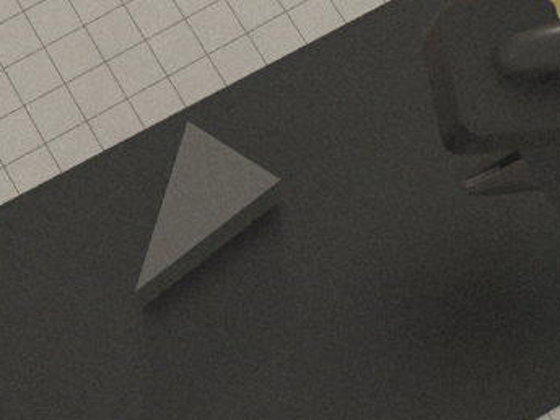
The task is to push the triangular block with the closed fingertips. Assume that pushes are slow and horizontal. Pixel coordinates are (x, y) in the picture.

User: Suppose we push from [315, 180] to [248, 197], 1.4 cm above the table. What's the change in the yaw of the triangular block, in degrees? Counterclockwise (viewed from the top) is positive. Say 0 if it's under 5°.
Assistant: 0
